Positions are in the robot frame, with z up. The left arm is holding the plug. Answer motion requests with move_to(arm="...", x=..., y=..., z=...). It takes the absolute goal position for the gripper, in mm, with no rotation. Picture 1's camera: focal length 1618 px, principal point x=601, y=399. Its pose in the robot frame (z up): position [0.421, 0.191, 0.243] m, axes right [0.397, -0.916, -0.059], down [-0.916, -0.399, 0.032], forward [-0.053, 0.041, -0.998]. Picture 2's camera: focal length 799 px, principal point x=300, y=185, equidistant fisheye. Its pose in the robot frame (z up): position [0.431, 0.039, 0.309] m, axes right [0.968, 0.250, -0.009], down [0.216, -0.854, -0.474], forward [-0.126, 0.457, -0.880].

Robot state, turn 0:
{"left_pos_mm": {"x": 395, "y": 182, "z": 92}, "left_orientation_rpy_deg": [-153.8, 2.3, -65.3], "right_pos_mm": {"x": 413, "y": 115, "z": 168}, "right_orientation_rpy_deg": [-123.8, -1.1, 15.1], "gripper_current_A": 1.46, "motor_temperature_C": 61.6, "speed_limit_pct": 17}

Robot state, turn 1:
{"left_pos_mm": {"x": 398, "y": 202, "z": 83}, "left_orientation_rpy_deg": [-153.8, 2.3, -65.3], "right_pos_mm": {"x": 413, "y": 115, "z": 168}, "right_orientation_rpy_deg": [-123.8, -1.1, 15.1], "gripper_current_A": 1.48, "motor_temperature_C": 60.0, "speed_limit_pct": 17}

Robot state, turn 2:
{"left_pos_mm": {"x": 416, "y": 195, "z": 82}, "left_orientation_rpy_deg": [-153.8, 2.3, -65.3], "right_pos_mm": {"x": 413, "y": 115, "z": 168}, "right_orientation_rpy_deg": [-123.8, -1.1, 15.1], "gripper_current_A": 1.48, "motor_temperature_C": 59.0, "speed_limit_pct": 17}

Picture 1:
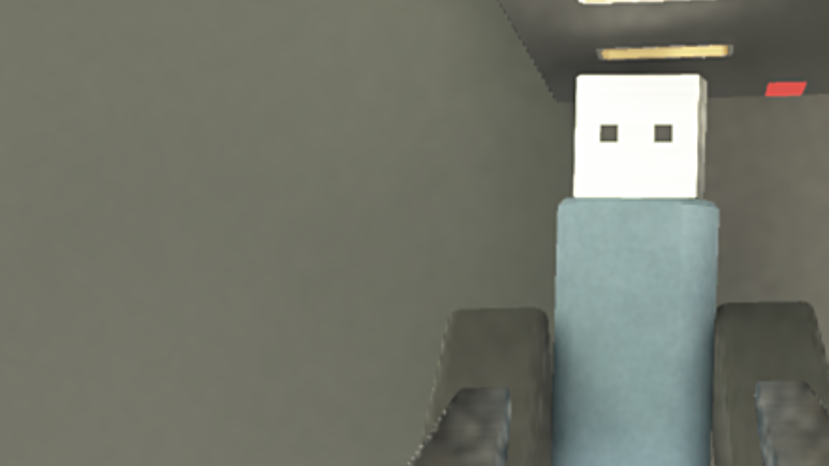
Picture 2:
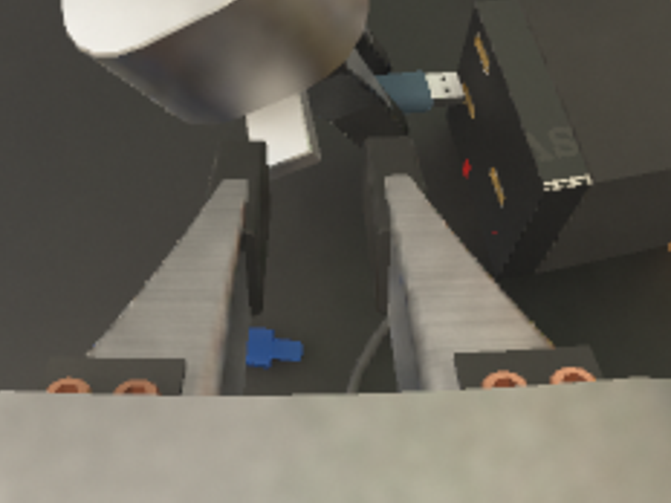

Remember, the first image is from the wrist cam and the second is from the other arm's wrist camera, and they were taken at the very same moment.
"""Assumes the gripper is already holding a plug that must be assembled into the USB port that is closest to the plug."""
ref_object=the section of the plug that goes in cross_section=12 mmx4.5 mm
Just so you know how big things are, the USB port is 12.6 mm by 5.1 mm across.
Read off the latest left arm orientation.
[-153.8, 2.3, -65.3]
